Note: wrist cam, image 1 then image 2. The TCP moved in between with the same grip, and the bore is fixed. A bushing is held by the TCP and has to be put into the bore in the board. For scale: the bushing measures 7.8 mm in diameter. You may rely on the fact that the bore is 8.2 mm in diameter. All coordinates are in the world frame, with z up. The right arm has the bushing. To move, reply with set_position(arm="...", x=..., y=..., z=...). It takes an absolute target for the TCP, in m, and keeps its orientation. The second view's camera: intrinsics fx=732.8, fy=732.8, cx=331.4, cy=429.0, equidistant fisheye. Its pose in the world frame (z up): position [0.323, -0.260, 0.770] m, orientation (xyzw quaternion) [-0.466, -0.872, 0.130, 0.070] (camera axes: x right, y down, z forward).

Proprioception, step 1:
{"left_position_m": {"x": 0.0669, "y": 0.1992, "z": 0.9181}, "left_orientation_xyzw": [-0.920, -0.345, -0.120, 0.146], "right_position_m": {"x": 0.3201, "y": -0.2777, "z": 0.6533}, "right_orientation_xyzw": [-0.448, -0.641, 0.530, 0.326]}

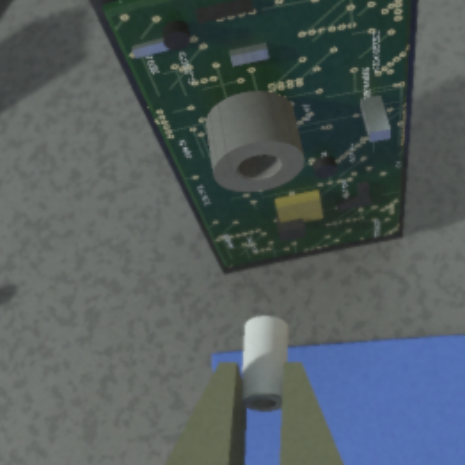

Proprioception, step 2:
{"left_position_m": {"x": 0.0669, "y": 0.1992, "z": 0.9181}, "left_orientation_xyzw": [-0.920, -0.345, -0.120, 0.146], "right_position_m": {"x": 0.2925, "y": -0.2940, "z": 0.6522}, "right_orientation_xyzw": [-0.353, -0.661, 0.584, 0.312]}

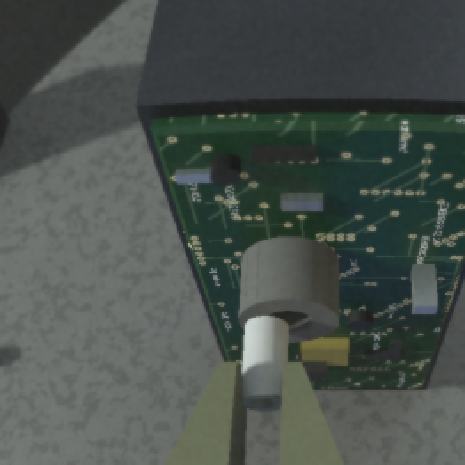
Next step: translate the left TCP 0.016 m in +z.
set_position(arm="left", x=0.0669, y=0.1992, z=0.9341)
